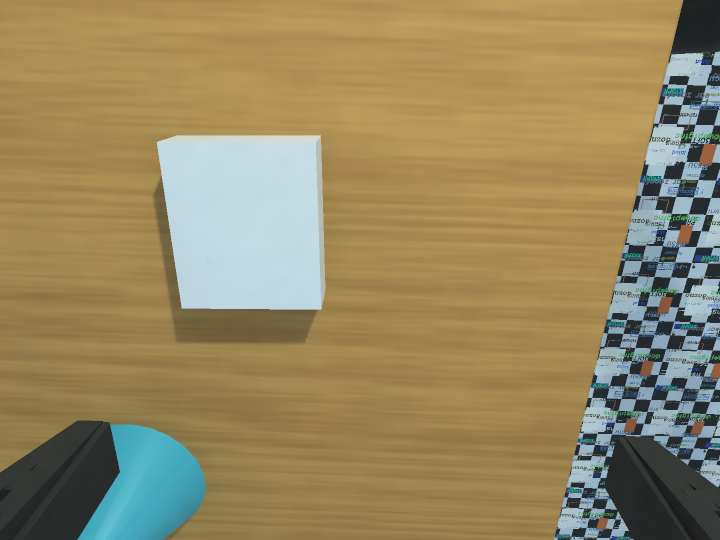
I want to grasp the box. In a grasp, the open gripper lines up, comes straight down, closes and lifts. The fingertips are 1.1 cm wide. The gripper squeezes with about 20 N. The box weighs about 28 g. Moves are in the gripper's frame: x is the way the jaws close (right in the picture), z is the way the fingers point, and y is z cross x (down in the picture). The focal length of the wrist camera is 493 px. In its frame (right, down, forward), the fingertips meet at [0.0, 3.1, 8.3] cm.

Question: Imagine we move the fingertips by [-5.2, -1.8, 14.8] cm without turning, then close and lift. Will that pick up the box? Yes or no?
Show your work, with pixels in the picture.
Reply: Open fingertips: [153, 171] and [344, 175]
Their height above the table: 1.4 cm
Way in: clear.
The fingers overlap it by 0.8 cm from their tips.
Width at the pads: 6.4 cm
Once gripped, the pads press on it head-on.
Weight: about 28 g
Center of mass: [250, 223], 2.4 cm horizontally from the middle of where it's gripped
The pads can hold that.
Answer: Yes
